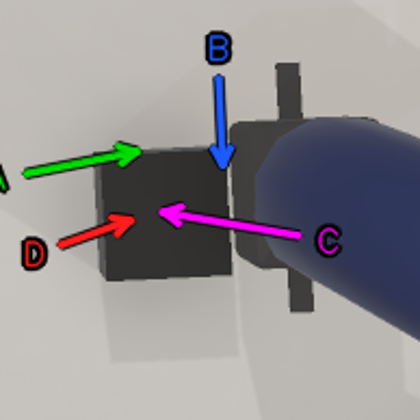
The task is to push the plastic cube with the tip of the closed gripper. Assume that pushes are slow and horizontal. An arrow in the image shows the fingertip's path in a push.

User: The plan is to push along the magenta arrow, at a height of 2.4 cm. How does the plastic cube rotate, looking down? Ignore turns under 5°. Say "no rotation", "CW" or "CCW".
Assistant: no rotation
